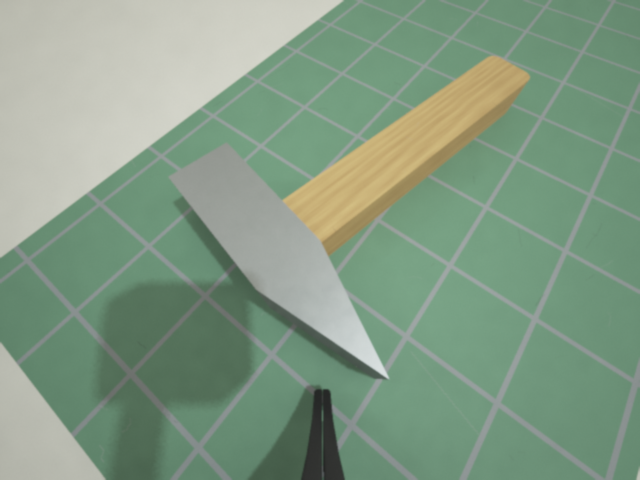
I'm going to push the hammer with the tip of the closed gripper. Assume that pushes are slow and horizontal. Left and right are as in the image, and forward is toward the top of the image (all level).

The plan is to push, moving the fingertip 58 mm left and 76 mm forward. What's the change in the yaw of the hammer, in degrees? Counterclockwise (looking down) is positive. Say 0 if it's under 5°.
0

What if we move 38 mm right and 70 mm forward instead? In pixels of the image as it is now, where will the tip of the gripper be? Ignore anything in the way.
(403, 224)

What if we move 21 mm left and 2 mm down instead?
(266, 393)
